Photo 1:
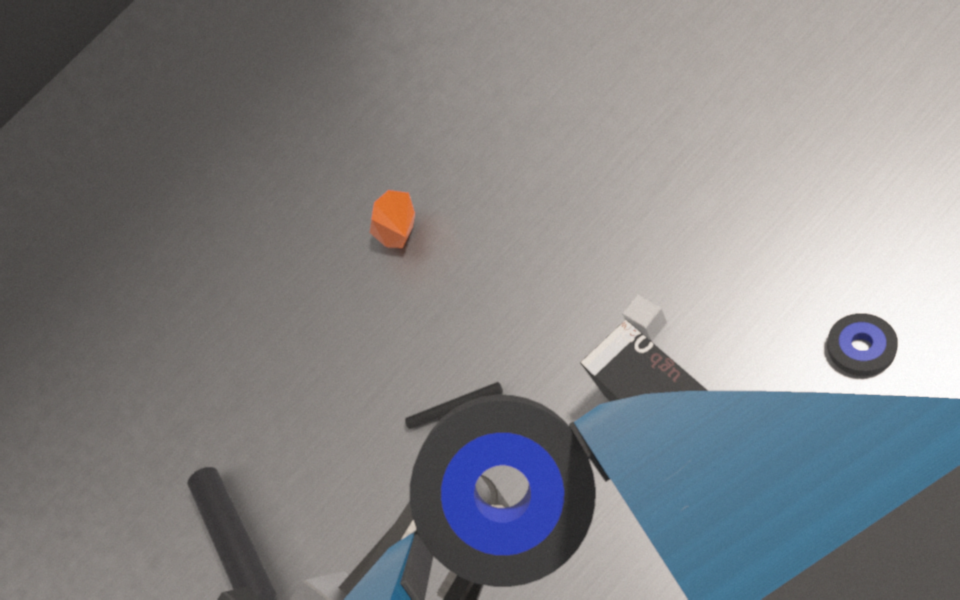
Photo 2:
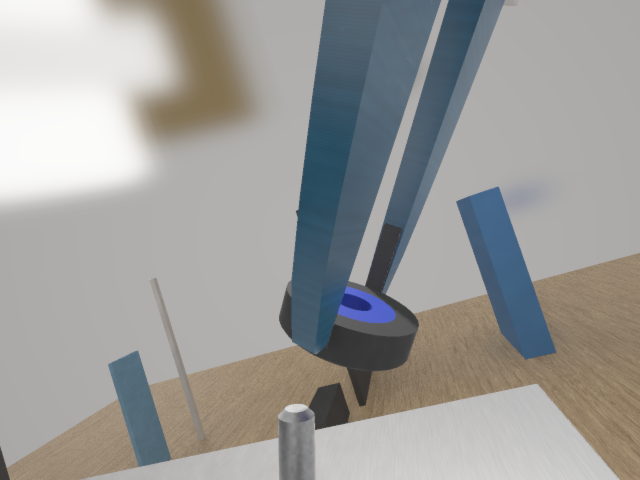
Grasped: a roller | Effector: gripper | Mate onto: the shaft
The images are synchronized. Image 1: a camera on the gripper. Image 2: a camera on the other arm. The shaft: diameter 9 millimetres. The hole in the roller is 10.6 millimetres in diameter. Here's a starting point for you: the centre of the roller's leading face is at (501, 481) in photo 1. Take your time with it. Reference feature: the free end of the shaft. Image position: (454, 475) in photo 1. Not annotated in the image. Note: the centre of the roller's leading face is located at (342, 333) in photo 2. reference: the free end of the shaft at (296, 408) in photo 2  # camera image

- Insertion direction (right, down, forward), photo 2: [0.03, 0.99, -0.10]
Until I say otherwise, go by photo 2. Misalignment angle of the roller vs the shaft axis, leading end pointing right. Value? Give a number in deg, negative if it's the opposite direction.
-16
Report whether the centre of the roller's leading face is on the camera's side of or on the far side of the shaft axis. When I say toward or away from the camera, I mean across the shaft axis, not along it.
Far side
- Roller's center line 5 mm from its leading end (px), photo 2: (348, 315)
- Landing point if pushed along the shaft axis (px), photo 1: (508, 492)
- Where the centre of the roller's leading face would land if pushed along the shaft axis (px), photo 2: (345, 401)
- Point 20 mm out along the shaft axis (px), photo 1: (439, 460)
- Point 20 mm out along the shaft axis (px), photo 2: (294, 325)
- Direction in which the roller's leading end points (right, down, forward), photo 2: [-0.25, 0.95, 0.18]
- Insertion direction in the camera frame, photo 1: [0.11, 0.38, 0.92]
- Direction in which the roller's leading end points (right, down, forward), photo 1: [0.02, -0.01, 1.00]
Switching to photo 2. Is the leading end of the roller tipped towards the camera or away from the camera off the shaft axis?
Away
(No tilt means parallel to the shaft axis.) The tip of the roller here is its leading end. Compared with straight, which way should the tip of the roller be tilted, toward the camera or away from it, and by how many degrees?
Toward the camera, 17°
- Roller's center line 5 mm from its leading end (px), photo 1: (502, 488)
